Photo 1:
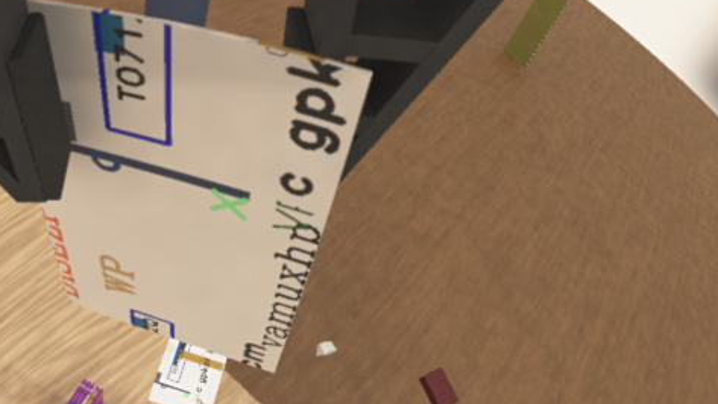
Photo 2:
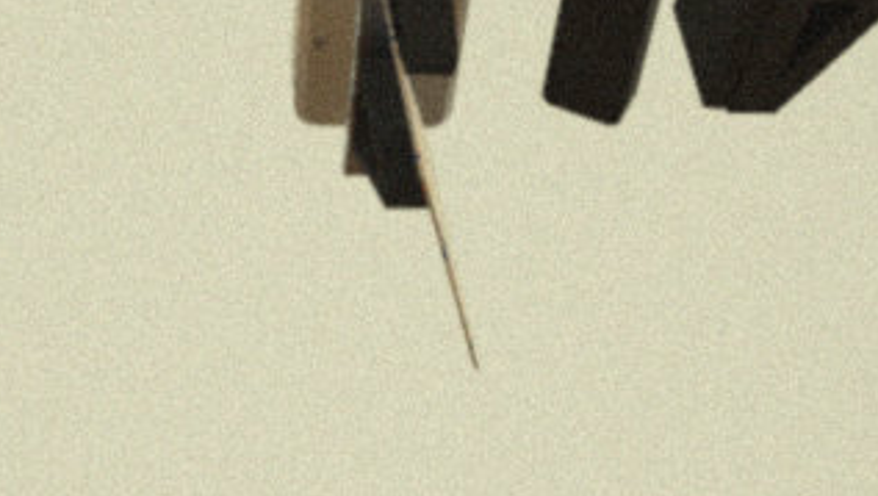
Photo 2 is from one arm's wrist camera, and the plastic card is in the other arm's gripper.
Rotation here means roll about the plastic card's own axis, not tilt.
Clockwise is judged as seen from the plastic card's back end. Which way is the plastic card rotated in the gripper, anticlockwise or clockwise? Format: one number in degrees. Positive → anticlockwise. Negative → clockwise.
-20

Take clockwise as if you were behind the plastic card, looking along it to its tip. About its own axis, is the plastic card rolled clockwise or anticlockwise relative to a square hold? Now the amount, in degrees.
20 degrees clockwise

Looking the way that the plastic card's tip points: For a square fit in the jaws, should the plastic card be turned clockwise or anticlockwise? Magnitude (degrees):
20 degrees anticlockwise
